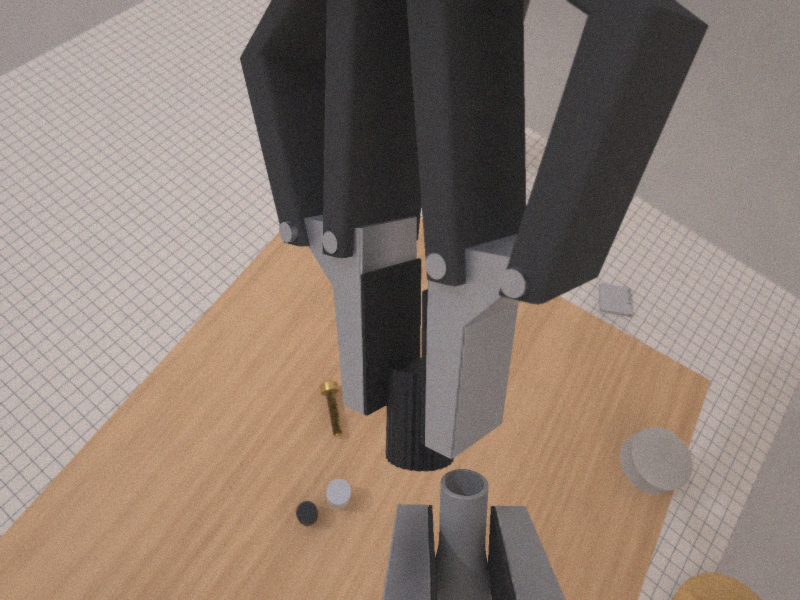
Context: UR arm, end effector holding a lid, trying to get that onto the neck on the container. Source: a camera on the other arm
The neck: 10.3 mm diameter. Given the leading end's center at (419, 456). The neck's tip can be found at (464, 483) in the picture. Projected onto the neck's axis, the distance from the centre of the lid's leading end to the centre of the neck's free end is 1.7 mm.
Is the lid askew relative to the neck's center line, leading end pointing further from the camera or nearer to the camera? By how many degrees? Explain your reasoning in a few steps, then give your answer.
If it were straight, the lid would be seen about 55° from end-on
It's seen about 67° from end-on
Its rear end leans 67 - 55 = 12° further from the camera, so its leading end points nearer to the camera
Final answer: nearer, 12°

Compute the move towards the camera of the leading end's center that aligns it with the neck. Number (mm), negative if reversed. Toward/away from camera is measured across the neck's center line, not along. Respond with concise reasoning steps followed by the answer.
Leading end at (419, 456), neck at (464, 483)
Gap along the axis ≈ 1.7 mm
Pushed straight on, it lands at (419, 463)
Its miss has a component of 17.3 px further from the camera
Scale that way ≈ 2.79 px/mm
Offset = 17.3 / 2.79 = 6.2 mm
Final answer: +6.2

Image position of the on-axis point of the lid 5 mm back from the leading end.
(420, 435)

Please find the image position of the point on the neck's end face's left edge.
(440, 481)

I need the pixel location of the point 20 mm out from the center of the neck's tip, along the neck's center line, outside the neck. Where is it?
(467, 400)

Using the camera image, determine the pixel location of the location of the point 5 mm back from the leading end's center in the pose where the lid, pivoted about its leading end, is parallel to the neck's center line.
(419, 437)

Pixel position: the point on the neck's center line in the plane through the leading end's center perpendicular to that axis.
(464, 476)
